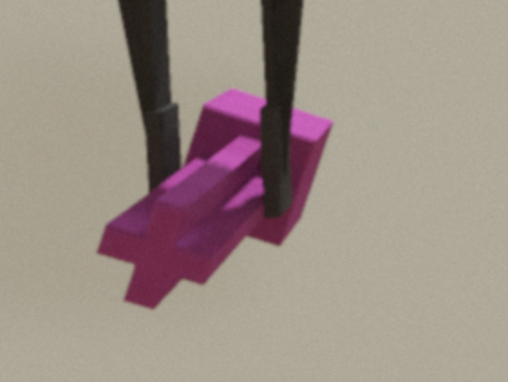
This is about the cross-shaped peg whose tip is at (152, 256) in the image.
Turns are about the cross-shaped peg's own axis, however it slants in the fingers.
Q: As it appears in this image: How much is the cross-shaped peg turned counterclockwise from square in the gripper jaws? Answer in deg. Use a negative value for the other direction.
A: -20
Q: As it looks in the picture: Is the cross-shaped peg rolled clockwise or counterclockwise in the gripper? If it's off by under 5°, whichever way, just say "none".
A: clockwise
